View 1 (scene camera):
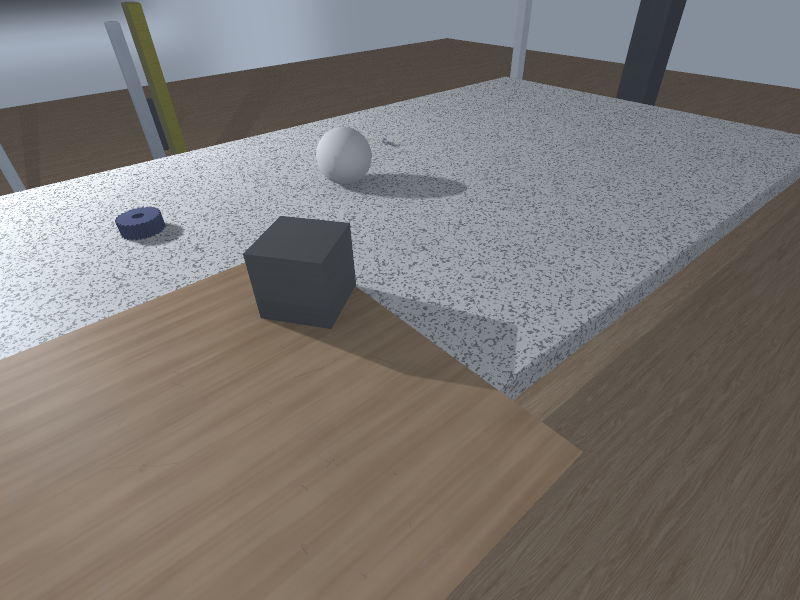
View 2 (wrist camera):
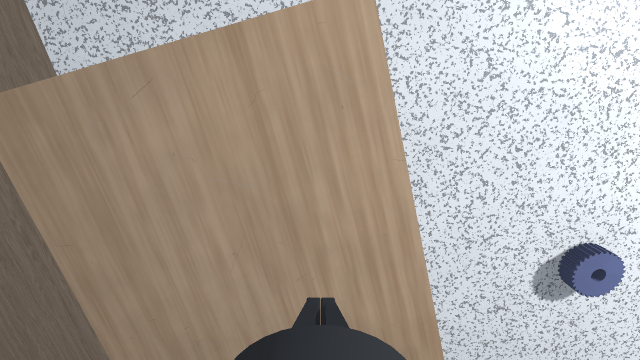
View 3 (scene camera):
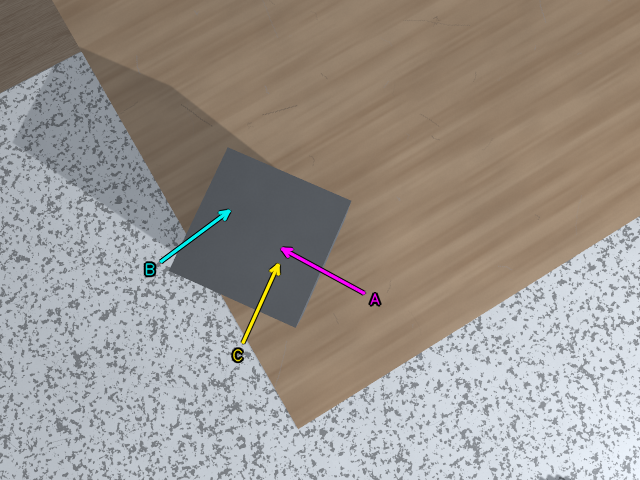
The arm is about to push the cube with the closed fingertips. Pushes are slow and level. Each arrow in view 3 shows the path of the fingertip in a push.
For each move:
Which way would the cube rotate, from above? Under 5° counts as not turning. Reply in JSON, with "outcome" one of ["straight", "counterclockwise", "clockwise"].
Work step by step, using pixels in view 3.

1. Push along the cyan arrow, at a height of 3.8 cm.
Center of mass: [269, 242]
Path: [161, 261] to [228, 211]
Looking along the push, its line passes 2.4 cm left of the center of mass.
Pushing on the left turns it clockwise.
Answer: {"outcome": "clockwise"}
